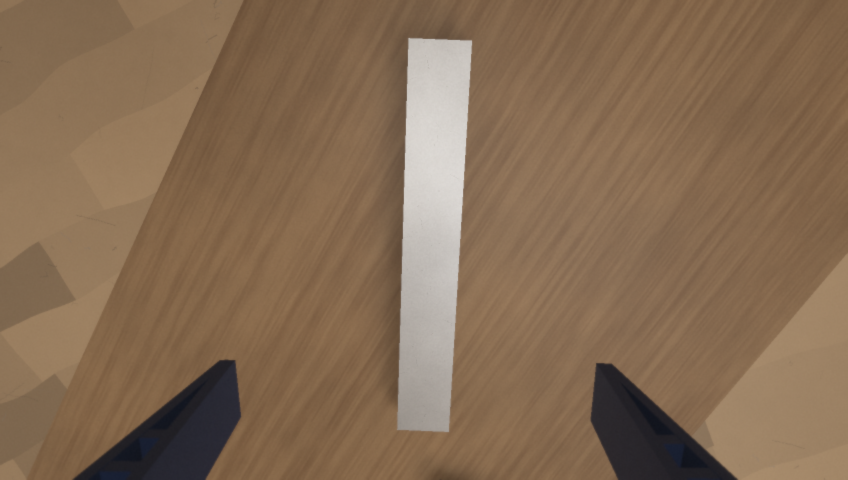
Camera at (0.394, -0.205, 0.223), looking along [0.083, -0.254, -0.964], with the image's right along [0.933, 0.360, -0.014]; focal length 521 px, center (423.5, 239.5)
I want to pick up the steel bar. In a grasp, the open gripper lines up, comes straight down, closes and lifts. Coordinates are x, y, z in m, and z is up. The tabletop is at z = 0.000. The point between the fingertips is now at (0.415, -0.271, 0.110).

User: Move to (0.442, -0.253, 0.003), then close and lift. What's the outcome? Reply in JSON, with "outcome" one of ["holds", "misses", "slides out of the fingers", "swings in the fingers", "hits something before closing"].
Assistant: {"outcome": "holds"}
